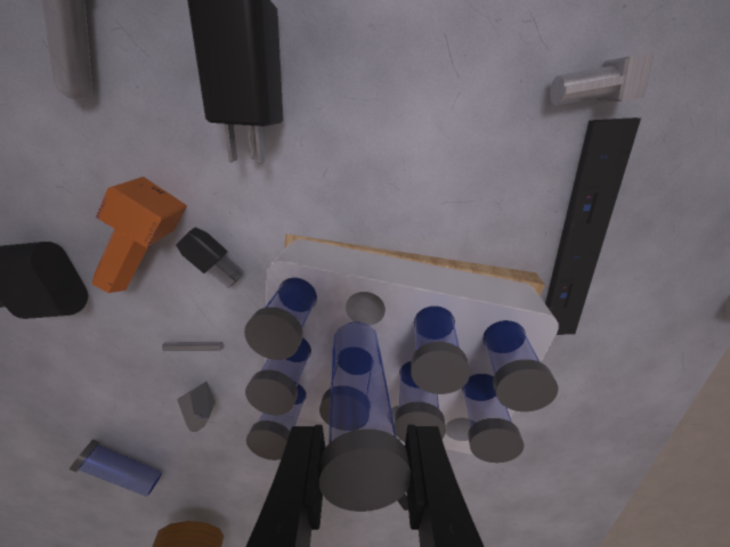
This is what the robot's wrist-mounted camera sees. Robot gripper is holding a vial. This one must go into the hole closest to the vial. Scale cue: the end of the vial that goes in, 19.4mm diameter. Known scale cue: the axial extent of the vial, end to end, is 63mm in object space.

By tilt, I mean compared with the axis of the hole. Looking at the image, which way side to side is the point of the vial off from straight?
Left

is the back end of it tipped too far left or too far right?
right

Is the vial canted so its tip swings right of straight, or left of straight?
Left

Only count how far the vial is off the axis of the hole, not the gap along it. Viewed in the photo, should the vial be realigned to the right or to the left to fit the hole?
Right

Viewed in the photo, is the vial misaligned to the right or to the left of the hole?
Left

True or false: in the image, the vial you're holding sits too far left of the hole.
True

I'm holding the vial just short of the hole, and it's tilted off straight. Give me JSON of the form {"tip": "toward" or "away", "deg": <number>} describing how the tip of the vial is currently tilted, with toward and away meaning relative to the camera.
{"tip": "away", "deg": 6.4}

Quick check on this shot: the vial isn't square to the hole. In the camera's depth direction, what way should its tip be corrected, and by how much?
Toward the camera, 6.4°
